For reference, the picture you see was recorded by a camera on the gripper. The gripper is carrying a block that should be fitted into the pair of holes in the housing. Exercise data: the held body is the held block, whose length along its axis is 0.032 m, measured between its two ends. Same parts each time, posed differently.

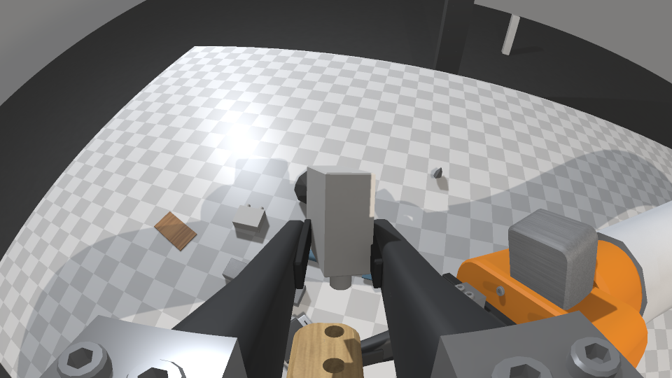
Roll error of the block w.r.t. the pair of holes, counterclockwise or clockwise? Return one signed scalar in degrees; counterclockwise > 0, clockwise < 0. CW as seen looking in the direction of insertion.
+12.7
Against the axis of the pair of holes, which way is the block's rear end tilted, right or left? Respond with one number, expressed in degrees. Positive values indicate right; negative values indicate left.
+1.5
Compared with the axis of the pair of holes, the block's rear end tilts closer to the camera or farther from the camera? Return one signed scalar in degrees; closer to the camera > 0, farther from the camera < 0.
-6.2
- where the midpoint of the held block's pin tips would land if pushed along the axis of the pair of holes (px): (334, 342)

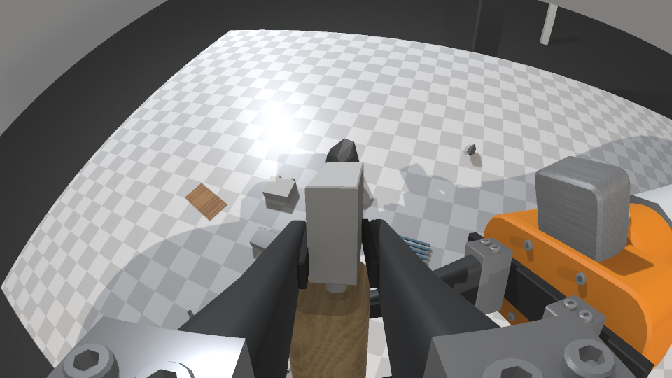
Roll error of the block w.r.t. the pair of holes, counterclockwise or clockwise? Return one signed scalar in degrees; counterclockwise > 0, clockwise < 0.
0.0
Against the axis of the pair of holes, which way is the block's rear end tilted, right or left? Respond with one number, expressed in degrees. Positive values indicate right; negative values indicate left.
+0.2
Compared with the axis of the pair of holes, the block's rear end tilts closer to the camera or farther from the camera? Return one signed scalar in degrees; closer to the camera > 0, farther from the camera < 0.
0.0
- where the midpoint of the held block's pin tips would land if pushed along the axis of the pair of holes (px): (340, 277)

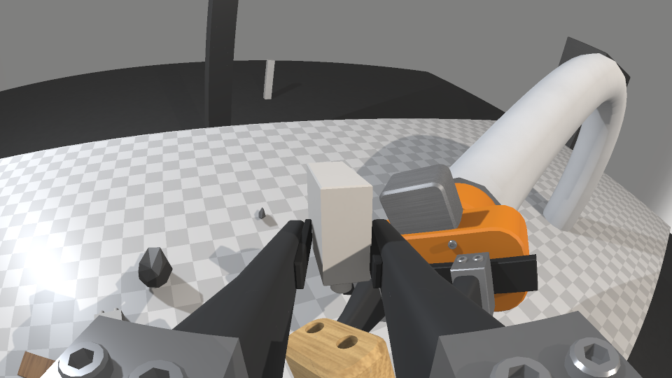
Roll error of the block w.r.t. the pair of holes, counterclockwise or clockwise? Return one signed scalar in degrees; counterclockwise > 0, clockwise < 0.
-30.9
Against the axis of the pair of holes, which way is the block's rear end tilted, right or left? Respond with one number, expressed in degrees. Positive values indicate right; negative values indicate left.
+13.3
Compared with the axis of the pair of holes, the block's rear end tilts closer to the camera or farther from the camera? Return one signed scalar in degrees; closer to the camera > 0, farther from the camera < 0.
+9.9
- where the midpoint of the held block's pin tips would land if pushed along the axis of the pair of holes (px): (352, 330)

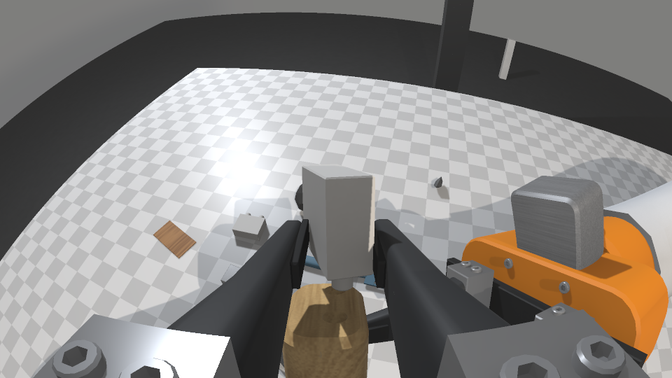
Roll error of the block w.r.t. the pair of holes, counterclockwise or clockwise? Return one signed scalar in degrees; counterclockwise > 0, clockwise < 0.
+15.6
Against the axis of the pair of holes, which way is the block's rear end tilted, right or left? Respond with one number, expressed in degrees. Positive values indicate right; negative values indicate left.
+0.1
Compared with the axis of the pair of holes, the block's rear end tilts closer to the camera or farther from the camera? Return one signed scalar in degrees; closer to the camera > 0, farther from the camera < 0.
+2.2
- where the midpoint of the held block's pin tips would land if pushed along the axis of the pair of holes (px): (334, 298)

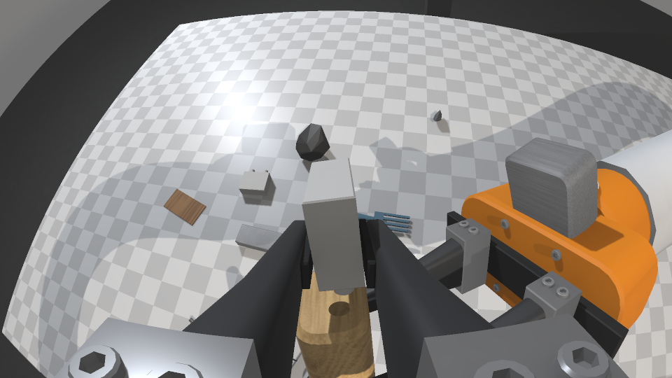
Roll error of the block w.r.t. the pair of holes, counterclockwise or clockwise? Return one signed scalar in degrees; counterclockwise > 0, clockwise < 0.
0.0
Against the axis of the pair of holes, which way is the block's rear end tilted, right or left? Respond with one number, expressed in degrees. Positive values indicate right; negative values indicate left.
0.0
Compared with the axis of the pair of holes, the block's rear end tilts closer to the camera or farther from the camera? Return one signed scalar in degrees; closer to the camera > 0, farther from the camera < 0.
0.0
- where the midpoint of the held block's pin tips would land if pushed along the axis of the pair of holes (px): (347, 297)

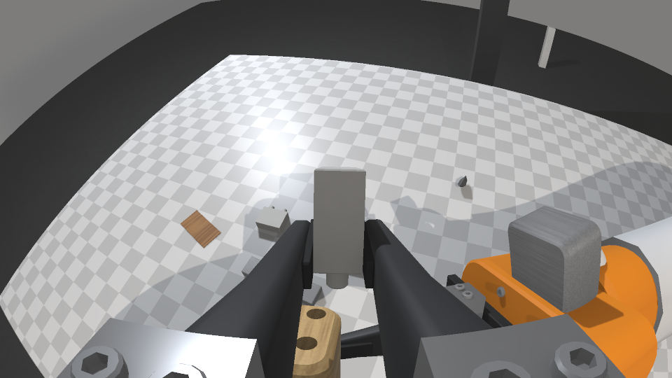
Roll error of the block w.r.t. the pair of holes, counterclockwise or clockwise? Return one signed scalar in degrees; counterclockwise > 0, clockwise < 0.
+7.0
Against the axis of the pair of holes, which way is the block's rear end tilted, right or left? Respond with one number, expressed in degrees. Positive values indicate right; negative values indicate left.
+1.4
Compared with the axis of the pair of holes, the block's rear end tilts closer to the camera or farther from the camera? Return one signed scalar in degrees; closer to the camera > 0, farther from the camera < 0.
-5.8
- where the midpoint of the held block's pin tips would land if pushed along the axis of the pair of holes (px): (336, 333)
